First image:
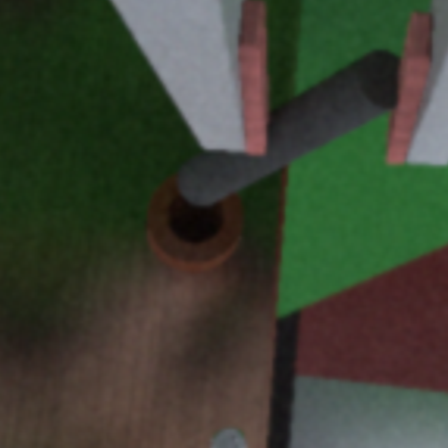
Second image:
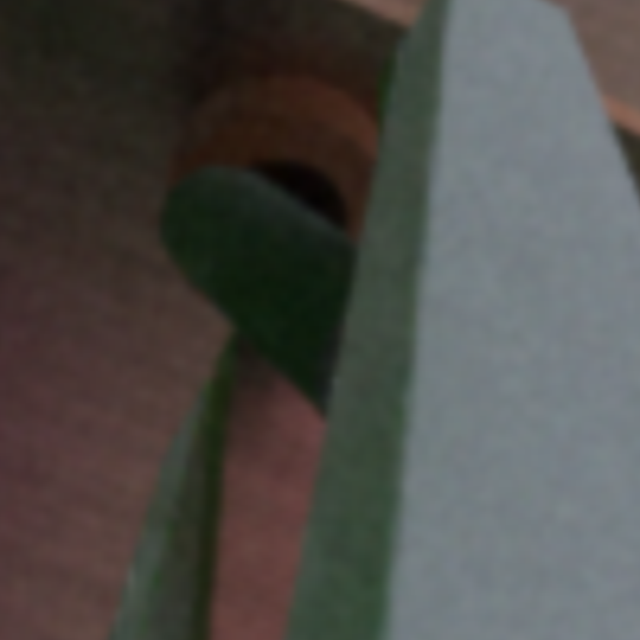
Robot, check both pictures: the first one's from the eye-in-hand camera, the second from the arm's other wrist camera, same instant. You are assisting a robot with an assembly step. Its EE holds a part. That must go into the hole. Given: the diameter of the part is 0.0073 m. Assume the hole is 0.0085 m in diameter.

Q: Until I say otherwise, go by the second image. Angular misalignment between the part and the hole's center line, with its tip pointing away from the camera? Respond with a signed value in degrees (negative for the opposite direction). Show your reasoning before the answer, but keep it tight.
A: Tip at (220, 225)
30 mm back along its center line: (304, 294)
If it were straight, that would be at (218, 476)
The difference has a component of 162.8 px closer to the camera
At about 17.63 px/mm, that's 162.8 / 17.63 = 9.2 mm
Its tail end leans asin(9.2 / 30) = 18° that way, so its tip points farther from the camera
Answer: 18
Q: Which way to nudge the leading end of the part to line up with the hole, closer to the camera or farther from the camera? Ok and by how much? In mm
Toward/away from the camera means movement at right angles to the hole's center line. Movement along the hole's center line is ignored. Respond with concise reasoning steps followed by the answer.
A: The second image: tip at (220, 225), hole at (279, 221)
The first image: tip at (200, 181), hole at (195, 215)
Let g be the gap along the axis, d the offset away from the second image's camera, and s the offset to the right in the second image
s ≈ -3.6 mm
In the second image it looks 0.1 mm out along the axis: 0.42 g + 0.91 d + 0.02 s = 0.1
In the first image it looks 5.1 mm out along the axis: 0.24 g - 0.51 d - 0.82 s = 5.1
Solving: g = 4.7 mm, d = -2.0 mm
Answer: 2.0 mm farther
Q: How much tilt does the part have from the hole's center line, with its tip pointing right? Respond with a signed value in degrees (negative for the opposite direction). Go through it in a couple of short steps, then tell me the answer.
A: Tip at (220, 225)
30 mm back along its center line: (304, 294)
If it were straight, that would be at (218, 476)
The difference has a component of 88.5 px right
At about 19.96 px/mm, that's 88.5 / 19.96 = 4.4 mm
Its tail end leans asin(4.4 / 30) = 8° that way, so its tip points left
Answer: -8
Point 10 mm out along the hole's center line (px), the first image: (199, 199)
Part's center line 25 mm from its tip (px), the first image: (274, 140)
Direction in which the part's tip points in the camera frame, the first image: [-0.50, 0.32, 0.81]
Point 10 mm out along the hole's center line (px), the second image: (282, 293)
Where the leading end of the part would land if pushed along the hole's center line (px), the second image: (220, 193)
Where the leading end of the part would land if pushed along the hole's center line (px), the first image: (199, 189)
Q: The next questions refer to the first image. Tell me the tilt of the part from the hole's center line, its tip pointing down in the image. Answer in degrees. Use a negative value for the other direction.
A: -1
